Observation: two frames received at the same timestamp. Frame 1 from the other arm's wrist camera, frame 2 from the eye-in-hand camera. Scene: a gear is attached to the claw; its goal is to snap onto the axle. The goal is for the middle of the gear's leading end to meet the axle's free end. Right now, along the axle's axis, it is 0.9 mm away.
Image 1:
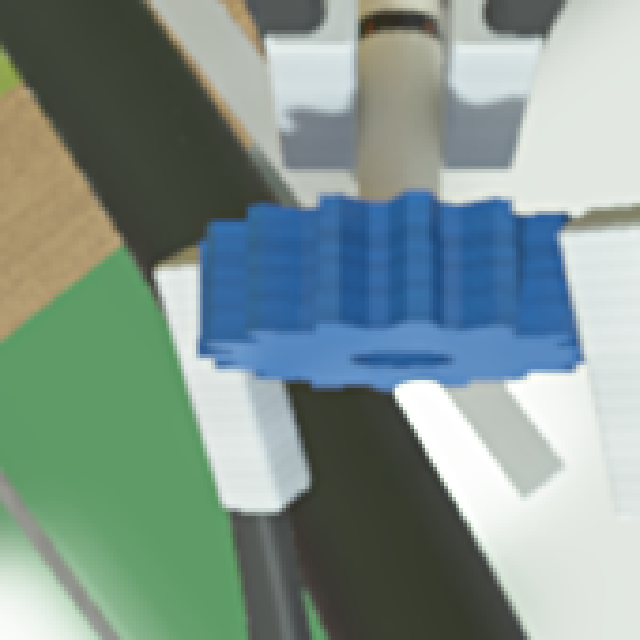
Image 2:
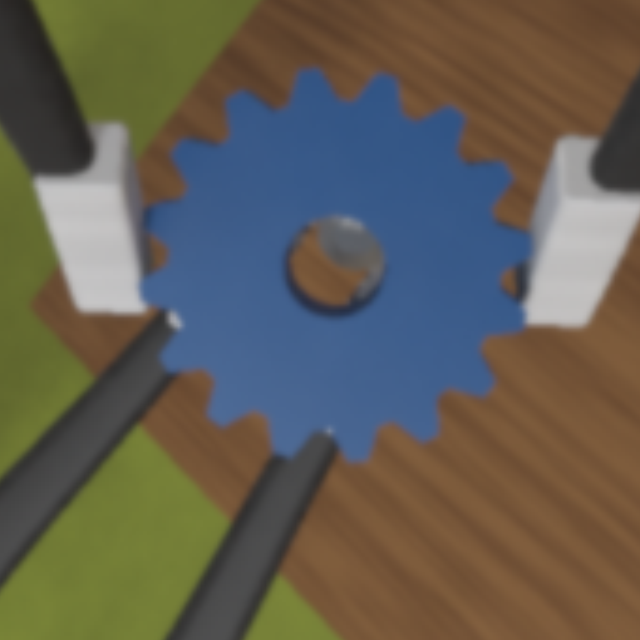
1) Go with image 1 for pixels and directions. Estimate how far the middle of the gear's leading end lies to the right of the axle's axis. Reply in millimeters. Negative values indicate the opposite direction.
0.2
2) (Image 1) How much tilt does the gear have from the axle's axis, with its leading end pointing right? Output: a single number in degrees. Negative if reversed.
0
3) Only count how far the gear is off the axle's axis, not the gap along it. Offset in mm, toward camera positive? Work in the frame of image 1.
3.4 mm
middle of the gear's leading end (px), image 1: (401, 245)
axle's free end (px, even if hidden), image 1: (400, 245)
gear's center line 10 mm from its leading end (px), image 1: (401, 343)
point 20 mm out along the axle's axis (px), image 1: (400, 438)
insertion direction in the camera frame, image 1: [0.00, -0.99, 0.16]
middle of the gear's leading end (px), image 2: (337, 257)
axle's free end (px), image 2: (356, 232)
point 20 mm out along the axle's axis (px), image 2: (351, 246)
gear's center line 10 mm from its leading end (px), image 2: (334, 266)
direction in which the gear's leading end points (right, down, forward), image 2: [0.09, -0.23, 0.97]
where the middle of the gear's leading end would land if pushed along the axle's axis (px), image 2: (338, 257)
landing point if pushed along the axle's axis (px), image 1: (401, 237)
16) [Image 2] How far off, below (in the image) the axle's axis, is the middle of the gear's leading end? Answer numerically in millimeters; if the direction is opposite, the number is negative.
2.7
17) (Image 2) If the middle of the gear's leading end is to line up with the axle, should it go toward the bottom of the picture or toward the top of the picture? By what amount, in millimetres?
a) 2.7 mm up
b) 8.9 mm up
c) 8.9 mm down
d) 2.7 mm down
a
